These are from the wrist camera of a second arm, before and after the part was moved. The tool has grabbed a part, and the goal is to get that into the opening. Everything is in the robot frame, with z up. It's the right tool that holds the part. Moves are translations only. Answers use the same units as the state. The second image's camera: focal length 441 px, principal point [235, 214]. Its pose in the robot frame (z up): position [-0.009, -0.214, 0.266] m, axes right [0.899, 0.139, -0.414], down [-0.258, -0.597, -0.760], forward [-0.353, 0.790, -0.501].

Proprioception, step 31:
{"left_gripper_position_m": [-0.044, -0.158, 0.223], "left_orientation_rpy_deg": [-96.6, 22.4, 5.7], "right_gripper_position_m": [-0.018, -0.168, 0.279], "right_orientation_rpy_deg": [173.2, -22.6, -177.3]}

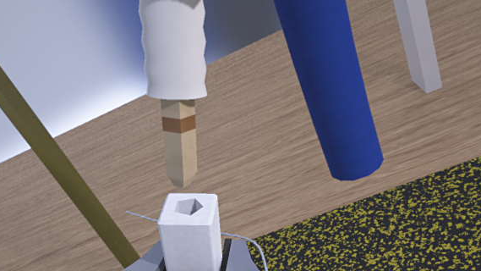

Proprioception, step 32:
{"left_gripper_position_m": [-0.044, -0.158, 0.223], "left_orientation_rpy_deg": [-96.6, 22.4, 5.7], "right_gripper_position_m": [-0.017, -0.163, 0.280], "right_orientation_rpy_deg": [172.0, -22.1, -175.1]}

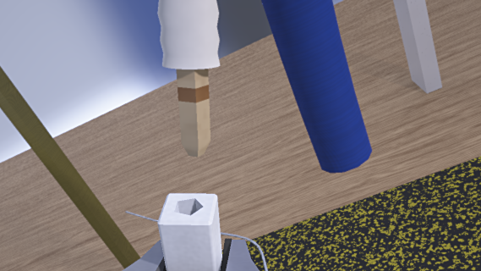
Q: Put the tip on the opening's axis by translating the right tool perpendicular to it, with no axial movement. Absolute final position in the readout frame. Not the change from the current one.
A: [-0.019, -0.163, 0.281]
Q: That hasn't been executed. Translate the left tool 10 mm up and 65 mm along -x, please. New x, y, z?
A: [-0.109, -0.158, 0.233]
